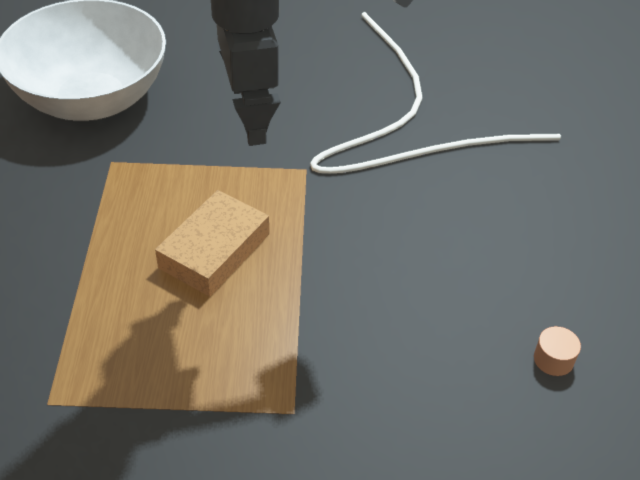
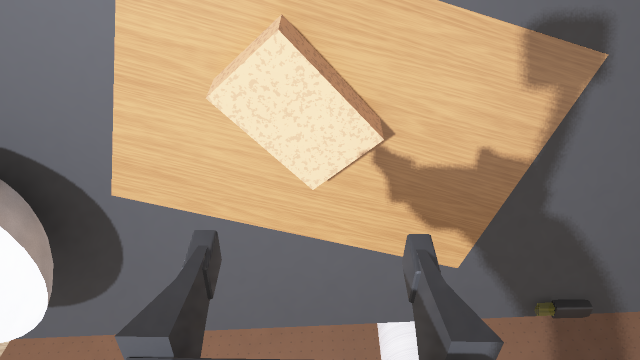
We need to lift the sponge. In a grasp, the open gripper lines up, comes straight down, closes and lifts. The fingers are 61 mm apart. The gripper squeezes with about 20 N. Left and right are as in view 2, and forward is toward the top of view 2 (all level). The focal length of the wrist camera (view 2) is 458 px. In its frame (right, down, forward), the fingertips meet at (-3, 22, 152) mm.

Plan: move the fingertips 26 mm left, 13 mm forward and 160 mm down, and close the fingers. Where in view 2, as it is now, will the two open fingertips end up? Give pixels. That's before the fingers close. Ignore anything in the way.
(221, 34) and (324, 36)

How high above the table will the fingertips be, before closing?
16 mm

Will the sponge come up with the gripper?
No

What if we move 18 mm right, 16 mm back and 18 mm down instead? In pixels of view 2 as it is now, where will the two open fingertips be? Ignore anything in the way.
(280, 240) and (438, 243)
